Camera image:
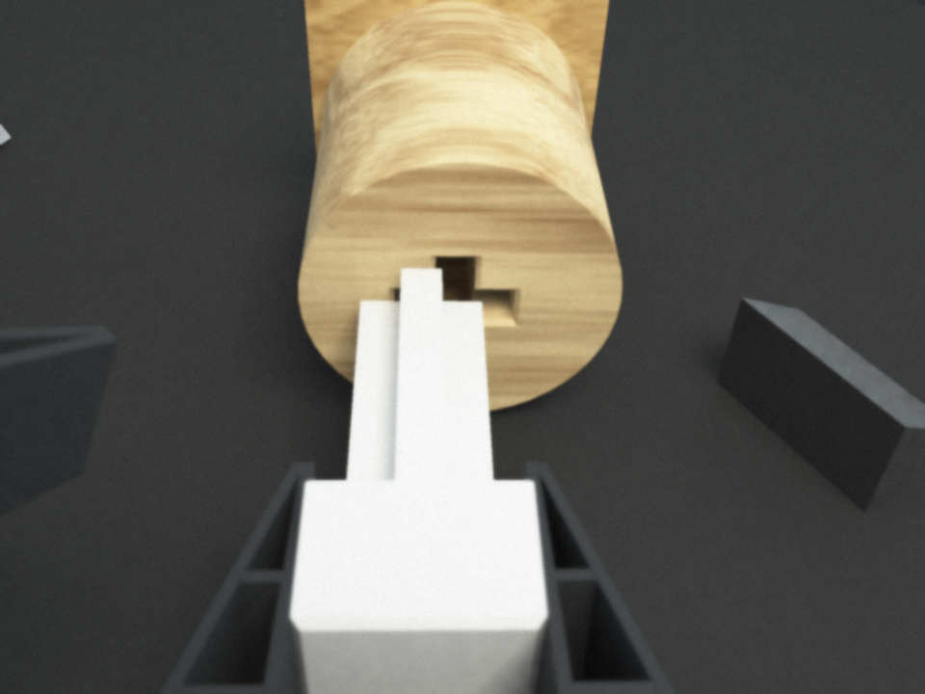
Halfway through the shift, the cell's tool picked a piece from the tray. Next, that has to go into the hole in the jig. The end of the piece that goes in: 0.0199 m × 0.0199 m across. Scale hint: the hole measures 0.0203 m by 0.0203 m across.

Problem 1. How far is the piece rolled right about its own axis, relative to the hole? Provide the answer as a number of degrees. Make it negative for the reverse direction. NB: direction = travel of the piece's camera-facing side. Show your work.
Across its tip, its midline runs from (361, 315) to (480, 316)
Matched to the hole, that would run from (361, 315) to (480, 316)
So it's rolled about 0°
Answer: 0
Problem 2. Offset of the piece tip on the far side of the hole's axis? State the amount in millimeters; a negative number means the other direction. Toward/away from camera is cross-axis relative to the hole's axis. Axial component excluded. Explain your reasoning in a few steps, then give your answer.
Tip at (421, 316), hole at (454, 307)
Gap along the axis ≈ 1.5 mm
Pushed straight in, it lands at (421, 310)
Its miss has a component of 2.7 px away from the camera
Scale that way ≈ 4.53 px/mm
Offset = 2.7 / 4.53 = 0.6 mm
Answer: 0.6
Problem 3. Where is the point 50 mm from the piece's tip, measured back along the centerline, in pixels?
(419, 564)
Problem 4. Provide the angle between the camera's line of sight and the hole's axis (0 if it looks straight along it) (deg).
40°
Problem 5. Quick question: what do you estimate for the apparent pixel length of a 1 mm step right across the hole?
5.9
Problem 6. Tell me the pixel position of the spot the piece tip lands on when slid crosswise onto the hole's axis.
(454, 313)
